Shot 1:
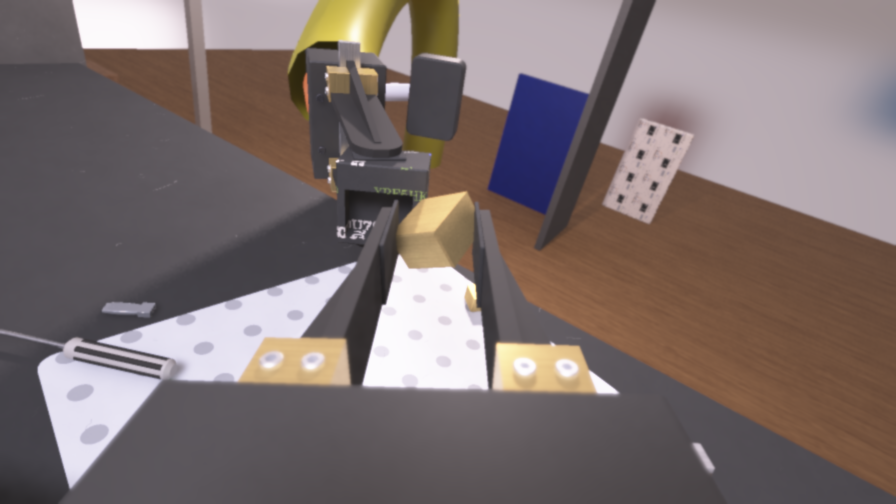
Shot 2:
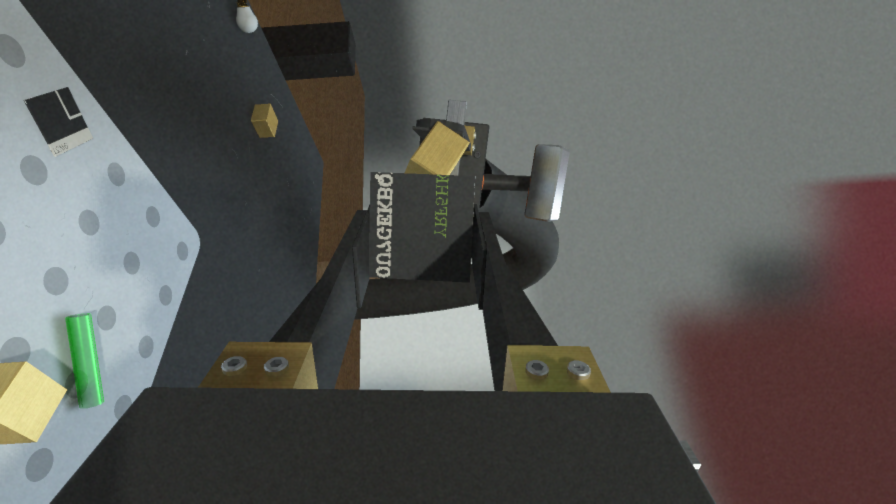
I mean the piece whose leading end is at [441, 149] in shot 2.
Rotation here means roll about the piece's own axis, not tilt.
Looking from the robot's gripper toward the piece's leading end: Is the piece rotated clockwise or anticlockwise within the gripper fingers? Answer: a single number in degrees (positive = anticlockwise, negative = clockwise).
30
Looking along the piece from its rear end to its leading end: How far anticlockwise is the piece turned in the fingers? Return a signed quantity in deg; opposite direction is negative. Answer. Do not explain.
30
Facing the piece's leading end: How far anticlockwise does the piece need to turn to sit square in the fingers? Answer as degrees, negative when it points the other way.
30
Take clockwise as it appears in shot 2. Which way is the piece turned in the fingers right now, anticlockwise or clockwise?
Clockwise
